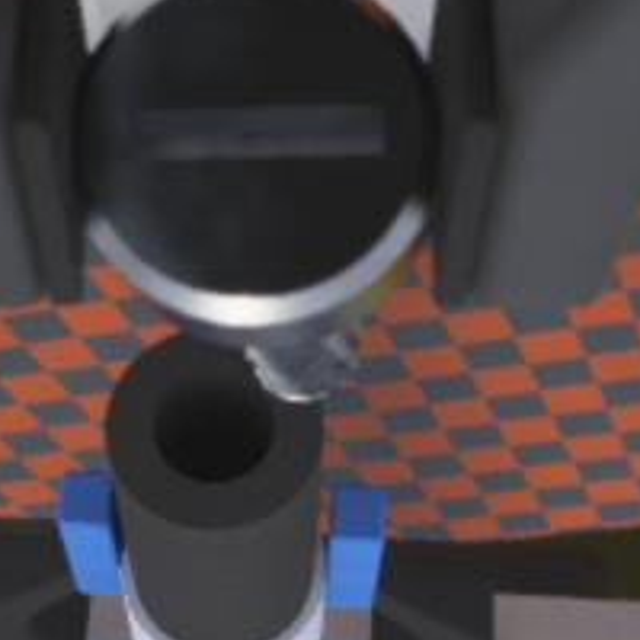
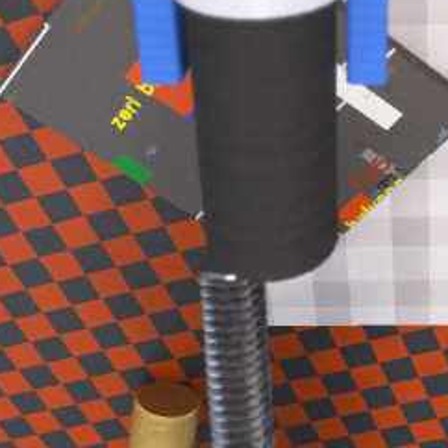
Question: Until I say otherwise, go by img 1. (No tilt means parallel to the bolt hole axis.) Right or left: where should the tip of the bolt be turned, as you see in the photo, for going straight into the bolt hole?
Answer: left
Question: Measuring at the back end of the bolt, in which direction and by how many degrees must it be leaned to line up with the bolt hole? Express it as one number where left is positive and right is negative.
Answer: -3°
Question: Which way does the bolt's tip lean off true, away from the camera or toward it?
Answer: Away
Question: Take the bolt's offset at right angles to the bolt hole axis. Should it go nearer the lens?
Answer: Yes
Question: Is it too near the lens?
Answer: No
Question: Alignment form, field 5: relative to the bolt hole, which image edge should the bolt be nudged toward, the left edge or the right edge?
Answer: Left edge
